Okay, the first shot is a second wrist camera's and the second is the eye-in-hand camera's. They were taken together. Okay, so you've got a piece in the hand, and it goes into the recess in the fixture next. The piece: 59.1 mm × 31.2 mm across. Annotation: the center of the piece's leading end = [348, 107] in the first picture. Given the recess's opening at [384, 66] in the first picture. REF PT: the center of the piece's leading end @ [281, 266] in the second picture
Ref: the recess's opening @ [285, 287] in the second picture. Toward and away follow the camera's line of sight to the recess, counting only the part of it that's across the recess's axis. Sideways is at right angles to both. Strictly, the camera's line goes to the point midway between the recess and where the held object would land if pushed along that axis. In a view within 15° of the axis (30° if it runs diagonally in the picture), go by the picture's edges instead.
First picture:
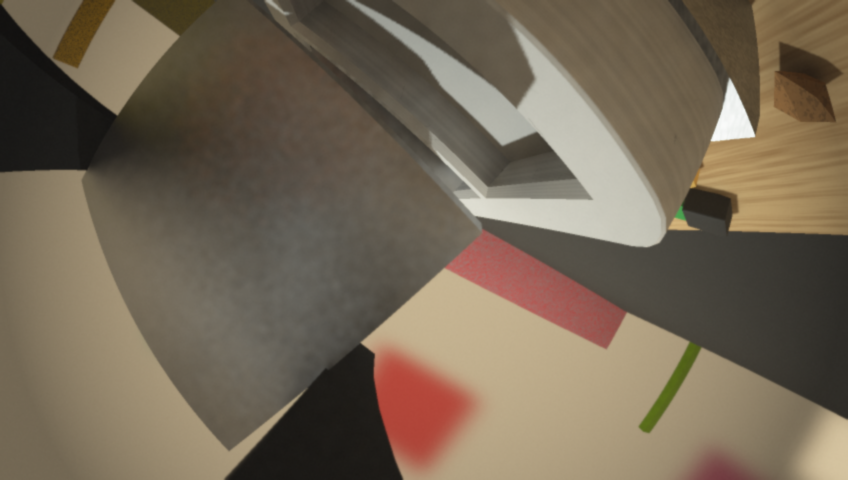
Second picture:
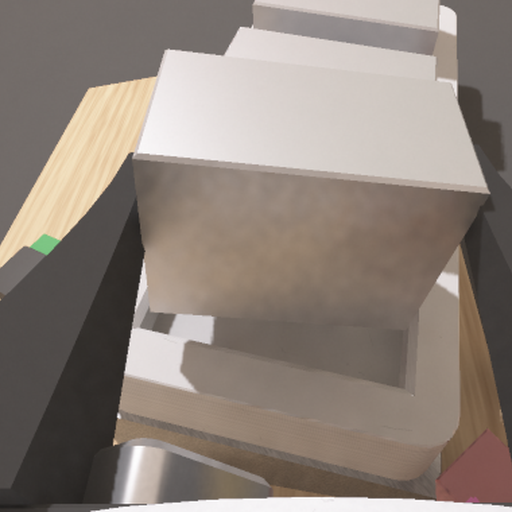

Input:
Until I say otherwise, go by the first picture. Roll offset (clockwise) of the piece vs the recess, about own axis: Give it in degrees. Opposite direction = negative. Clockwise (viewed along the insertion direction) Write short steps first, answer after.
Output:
Across its leading end, its midline runs from [270, 32] to [465, 230]
Matched to the recess, that would run from [259, 17] to [458, 229]
So it's rolled about 12° anticlockwise
So: -12

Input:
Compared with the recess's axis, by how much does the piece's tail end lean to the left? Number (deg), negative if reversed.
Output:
5

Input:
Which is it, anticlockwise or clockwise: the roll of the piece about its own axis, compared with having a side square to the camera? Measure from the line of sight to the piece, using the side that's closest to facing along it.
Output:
Anticlockwise

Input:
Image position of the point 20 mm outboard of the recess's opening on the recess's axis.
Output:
[305, 145]

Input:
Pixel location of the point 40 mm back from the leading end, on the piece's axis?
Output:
[201, 262]

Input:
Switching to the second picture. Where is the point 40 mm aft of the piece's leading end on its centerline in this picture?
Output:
[306, 150]

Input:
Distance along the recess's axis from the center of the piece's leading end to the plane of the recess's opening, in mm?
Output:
10.2 mm

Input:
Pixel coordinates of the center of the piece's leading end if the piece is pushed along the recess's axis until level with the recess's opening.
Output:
[280, 288]

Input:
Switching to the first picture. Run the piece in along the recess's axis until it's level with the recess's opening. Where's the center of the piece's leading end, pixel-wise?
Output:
[389, 68]

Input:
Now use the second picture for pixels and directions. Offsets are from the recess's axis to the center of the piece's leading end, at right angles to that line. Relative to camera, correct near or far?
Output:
Far

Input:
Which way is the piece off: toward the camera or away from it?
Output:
Toward the camera, 0.6 mm.

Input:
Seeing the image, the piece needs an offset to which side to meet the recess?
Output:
The right

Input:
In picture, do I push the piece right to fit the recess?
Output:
Yes
